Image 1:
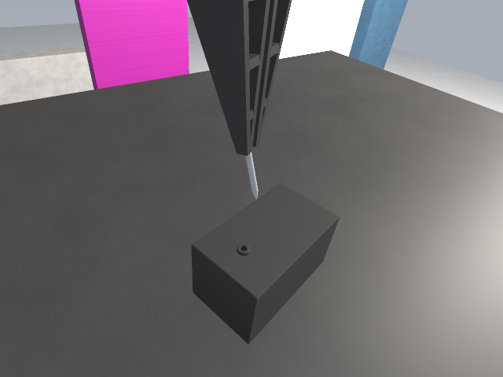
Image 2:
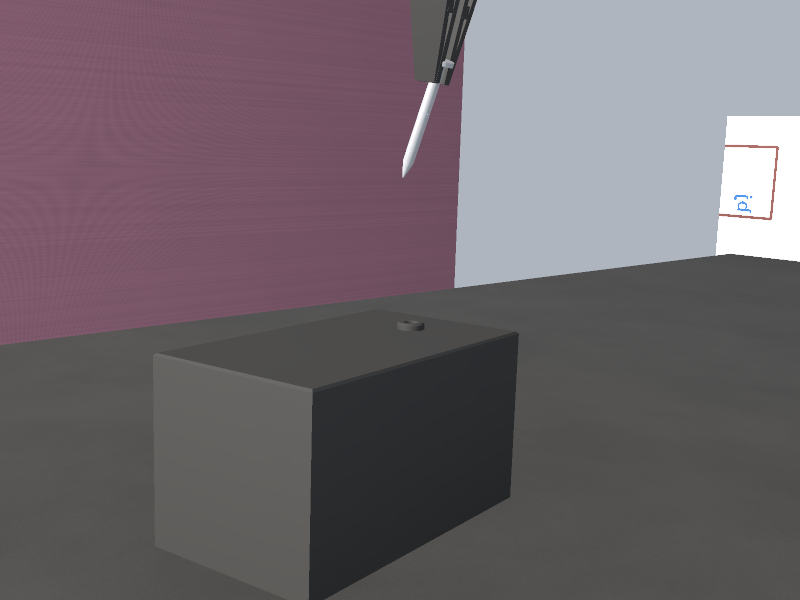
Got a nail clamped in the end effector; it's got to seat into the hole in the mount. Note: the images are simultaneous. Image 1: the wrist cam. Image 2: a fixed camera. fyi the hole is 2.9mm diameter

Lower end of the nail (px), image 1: (256, 199)
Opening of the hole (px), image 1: (243, 248)
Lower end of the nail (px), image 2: (403, 177)
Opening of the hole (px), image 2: (410, 321)
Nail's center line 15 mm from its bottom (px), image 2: (424, 112)
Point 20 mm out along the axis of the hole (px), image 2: (414, 232)
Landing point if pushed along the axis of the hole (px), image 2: (398, 320)
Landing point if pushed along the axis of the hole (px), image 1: (249, 252)

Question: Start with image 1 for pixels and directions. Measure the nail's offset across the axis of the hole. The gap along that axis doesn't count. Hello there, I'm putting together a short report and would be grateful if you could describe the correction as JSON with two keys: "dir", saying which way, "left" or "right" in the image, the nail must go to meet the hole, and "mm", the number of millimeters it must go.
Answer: {"dir": "left", "mm": 3}

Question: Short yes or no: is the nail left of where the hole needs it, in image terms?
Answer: No

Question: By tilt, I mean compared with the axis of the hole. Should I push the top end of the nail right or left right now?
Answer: Right

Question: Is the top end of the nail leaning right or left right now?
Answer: Left

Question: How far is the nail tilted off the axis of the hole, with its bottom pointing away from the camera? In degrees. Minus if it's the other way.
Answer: -13

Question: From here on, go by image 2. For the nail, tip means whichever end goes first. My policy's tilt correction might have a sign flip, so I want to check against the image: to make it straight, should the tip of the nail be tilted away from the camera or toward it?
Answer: The tip should be tilted toward the camera.
